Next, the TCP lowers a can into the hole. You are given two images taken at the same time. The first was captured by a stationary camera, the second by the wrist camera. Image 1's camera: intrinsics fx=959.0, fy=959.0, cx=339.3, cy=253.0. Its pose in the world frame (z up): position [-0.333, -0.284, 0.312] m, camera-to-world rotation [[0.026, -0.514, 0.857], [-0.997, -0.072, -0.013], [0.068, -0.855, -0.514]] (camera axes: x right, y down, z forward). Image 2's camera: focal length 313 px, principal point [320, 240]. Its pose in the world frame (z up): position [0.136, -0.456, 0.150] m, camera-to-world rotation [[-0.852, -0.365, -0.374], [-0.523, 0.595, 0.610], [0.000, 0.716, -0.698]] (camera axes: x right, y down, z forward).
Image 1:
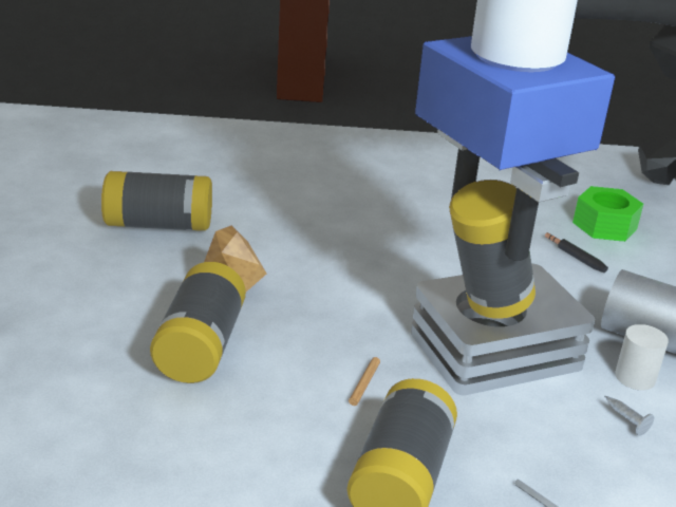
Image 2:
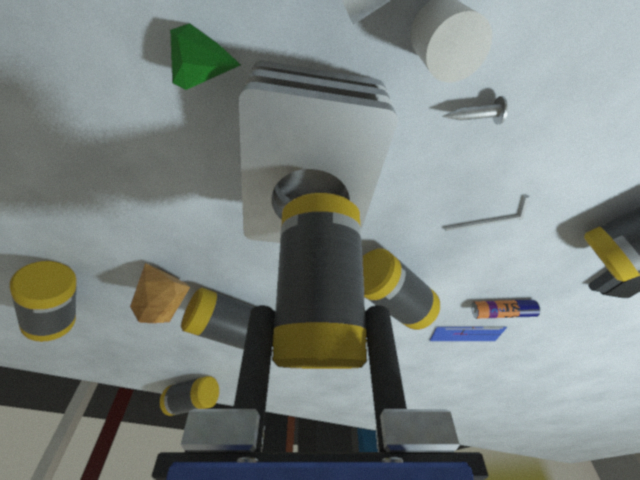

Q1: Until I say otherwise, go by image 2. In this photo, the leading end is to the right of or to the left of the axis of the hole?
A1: Right
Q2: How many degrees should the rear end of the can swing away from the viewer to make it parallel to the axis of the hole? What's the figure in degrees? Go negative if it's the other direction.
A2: -20
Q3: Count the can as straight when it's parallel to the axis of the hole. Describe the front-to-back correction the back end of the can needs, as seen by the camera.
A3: Leaning toward the camera
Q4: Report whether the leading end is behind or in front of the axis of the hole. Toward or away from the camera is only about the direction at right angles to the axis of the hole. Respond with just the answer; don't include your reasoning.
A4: In front
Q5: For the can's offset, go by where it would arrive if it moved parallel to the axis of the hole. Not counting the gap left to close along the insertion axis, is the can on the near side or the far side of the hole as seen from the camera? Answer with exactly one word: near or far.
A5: near
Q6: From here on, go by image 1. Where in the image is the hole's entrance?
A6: [491, 306]
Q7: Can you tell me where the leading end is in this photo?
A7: [501, 297]
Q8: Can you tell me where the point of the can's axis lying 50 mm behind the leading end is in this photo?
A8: [489, 224]
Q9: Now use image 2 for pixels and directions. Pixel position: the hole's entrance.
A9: [310, 202]
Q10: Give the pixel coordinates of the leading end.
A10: [321, 211]
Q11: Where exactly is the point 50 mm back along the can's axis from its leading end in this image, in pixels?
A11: [320, 323]
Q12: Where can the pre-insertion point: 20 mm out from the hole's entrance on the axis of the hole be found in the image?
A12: [309, 231]
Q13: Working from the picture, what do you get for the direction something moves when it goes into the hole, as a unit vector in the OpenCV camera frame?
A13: [0.00, -0.72, 0.70]
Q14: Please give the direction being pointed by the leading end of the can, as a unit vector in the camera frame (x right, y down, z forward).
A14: [0.01, -0.91, 0.42]
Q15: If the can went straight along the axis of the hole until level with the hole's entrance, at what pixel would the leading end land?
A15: [321, 200]
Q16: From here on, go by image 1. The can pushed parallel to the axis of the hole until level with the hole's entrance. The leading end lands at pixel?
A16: [499, 310]
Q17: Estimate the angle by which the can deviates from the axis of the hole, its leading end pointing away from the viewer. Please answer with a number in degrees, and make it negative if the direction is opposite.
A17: 13
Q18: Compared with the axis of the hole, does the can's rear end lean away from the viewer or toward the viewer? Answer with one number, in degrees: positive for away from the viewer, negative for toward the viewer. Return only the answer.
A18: -13
